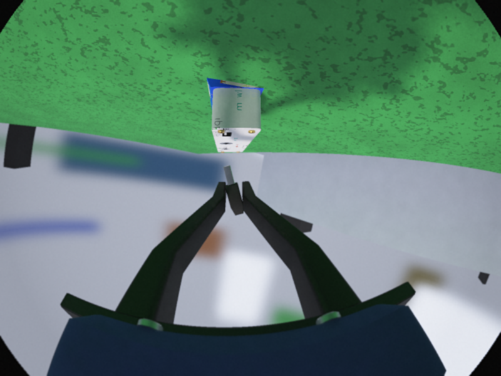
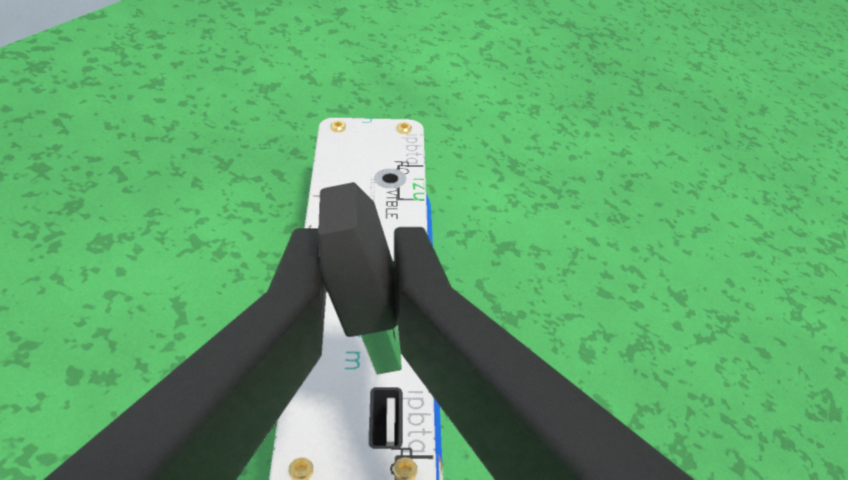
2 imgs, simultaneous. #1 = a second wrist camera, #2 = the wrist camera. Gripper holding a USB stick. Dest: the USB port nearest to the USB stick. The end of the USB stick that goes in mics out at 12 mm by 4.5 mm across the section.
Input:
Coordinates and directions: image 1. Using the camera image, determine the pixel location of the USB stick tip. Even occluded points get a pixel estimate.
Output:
(226, 166)
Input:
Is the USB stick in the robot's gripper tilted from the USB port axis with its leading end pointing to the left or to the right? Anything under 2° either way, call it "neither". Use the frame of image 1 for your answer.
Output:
left
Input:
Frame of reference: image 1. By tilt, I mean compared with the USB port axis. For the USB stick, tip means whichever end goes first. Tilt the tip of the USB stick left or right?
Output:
Right
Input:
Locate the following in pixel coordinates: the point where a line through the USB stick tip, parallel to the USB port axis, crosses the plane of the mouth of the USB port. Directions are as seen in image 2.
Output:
(386, 416)
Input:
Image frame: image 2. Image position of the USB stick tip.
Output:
(387, 345)
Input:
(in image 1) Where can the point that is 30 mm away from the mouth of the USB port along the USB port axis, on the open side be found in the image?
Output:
(227, 180)
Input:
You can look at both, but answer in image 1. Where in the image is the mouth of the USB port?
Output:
(226, 134)
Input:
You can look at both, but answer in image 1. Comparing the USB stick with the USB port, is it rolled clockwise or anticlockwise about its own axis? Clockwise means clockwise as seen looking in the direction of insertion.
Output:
anticlockwise
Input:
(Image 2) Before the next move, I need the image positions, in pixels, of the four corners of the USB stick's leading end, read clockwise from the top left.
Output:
(374, 321), (398, 316), (402, 371), (375, 376)
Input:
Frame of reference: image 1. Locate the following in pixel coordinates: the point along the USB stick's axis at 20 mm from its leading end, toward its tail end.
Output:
(234, 195)
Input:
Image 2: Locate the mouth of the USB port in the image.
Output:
(386, 416)
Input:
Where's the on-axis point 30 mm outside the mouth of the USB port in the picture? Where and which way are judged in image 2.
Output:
(388, 310)
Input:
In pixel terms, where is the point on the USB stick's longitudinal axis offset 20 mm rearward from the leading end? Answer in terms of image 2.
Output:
(358, 264)
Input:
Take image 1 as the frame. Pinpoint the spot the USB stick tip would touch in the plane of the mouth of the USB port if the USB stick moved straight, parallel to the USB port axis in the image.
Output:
(226, 134)
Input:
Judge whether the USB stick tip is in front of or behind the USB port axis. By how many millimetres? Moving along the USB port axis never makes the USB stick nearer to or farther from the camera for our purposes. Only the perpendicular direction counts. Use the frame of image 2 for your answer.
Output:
0.0 mm
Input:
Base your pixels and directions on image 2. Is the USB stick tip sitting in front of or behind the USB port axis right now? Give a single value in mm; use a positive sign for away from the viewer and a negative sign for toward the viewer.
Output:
0.0
